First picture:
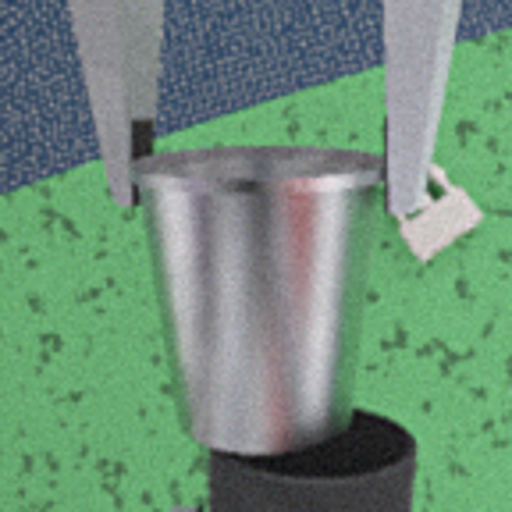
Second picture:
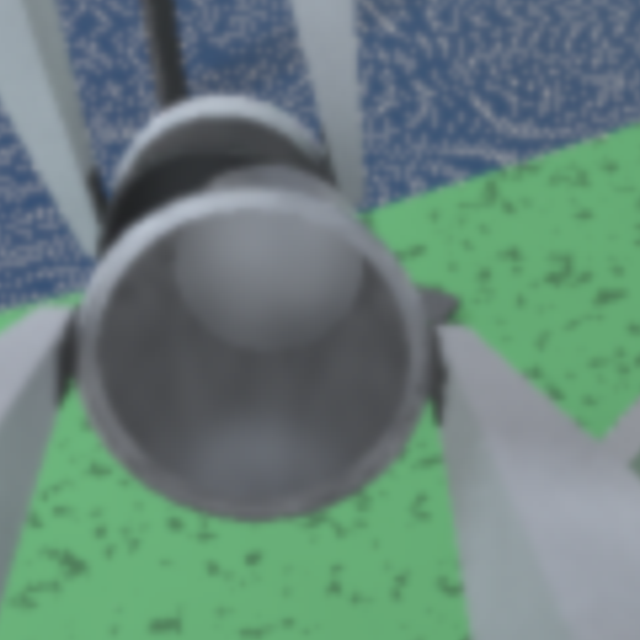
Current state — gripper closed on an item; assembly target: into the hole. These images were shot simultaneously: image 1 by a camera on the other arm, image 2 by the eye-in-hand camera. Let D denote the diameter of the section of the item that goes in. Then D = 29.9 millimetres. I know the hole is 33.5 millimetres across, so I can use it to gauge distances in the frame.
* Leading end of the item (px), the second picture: x=268, y=262
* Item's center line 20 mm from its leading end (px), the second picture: x=261, y=303
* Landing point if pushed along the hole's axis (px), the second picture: x=269, y=254
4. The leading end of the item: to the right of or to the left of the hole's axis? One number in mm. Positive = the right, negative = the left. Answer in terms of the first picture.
-8.5
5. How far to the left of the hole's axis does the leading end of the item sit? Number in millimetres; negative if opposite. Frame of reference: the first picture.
8.5
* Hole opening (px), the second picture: x=212, y=255
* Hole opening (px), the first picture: x=312, y=437
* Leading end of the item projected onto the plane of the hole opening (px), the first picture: x=263, y=431
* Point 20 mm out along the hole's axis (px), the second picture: x=197, y=306
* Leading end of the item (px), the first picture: x=263, y=413
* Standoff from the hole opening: 3.4 mm
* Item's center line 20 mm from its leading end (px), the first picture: x=261, y=302
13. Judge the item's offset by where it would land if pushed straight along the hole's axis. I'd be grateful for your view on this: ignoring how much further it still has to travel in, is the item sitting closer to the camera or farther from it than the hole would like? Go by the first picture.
farther
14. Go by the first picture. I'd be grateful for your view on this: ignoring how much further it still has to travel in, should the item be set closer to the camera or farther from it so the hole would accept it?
closer
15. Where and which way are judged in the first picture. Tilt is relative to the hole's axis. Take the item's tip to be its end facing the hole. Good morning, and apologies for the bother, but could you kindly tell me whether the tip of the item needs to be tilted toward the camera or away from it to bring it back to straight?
Toward
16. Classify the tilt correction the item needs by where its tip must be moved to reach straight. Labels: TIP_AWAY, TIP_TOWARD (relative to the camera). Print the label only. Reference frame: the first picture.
TIP_TOWARD
